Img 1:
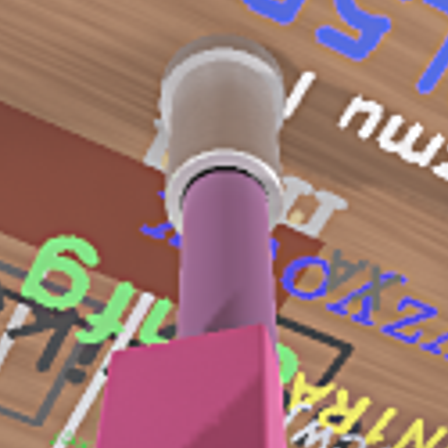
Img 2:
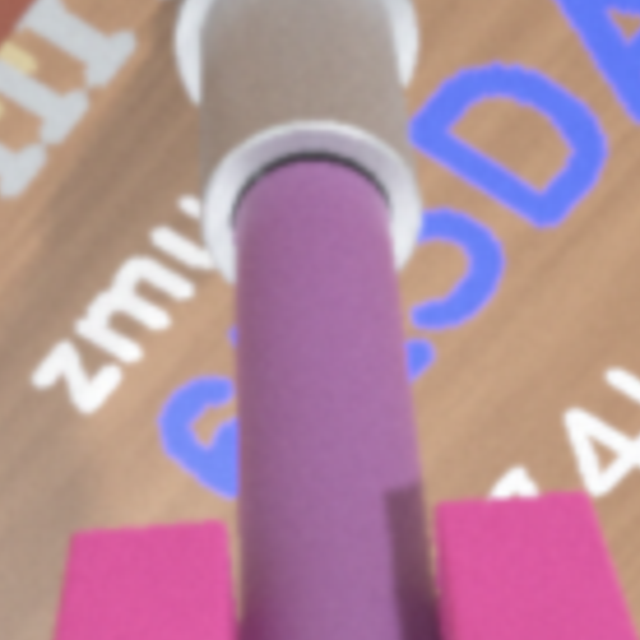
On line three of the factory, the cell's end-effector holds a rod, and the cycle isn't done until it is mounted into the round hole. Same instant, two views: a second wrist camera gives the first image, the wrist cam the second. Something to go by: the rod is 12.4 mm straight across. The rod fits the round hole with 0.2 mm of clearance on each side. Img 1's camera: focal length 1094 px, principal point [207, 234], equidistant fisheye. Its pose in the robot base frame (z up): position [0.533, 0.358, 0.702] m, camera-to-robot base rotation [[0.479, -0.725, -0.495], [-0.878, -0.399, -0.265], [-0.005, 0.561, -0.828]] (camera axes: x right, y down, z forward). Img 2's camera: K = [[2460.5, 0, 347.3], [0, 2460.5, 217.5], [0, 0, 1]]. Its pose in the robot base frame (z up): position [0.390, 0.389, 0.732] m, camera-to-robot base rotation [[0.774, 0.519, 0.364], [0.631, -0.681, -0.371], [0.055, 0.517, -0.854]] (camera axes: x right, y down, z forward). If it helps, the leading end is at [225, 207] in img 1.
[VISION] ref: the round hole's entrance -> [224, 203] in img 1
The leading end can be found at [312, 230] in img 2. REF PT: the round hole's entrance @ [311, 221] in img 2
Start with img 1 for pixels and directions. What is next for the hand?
It's lined up and straight, so guide it straight in.
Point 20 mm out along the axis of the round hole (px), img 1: [225, 286]
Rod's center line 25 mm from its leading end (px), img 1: [227, 316]
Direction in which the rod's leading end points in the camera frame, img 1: [0.01, -0.57, 0.82]
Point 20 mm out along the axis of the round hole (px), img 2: [323, 366]
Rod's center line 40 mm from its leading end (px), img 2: [334, 554]
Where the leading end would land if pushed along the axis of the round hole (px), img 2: [311, 223]
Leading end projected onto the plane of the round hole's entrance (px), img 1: [225, 203]
